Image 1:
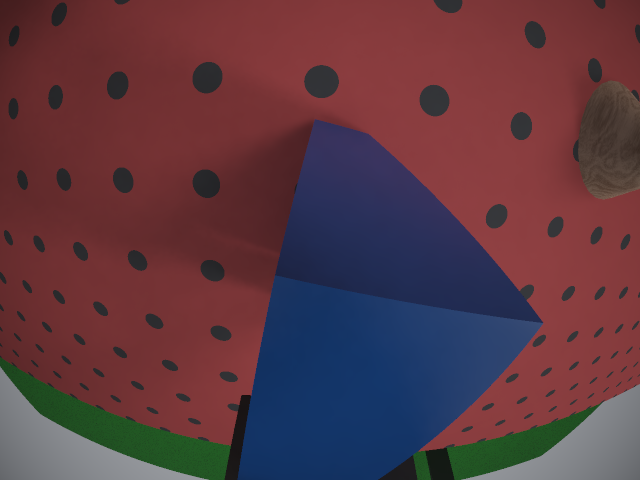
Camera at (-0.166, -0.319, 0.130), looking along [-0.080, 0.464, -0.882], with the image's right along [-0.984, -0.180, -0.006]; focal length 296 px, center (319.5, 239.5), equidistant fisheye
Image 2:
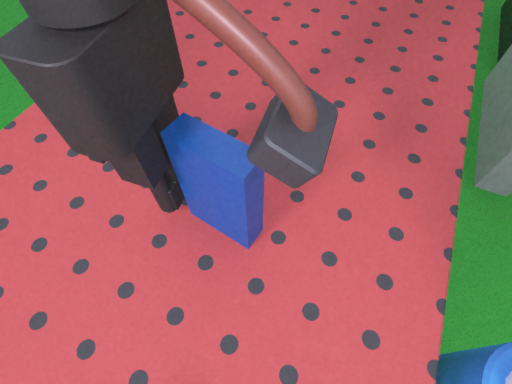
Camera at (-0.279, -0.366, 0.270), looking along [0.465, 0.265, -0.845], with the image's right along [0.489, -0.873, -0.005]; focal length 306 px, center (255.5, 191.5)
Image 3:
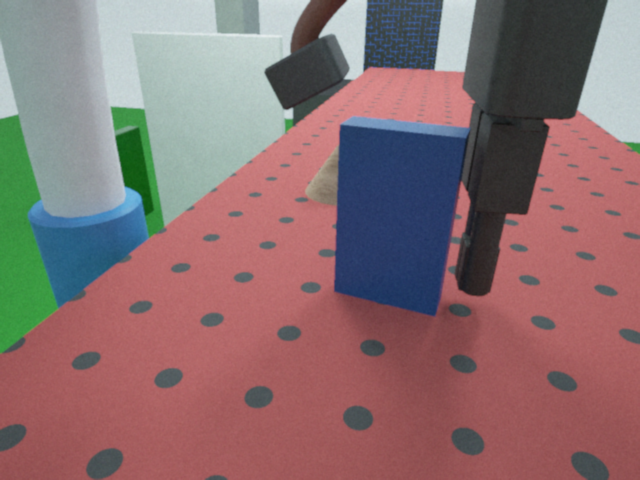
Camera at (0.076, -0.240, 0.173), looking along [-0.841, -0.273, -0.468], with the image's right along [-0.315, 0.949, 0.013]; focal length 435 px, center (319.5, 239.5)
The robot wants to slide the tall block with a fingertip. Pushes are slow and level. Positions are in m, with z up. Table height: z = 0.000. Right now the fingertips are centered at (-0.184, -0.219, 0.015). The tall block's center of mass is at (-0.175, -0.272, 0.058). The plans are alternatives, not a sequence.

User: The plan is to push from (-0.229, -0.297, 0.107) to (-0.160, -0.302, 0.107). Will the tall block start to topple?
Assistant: Yes

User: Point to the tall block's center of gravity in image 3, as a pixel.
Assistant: (395, 218)

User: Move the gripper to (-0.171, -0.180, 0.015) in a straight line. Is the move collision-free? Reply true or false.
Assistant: true

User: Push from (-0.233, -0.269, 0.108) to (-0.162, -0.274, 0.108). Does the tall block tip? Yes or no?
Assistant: Yes

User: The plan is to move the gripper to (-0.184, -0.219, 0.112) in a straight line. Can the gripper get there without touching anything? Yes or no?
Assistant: Yes
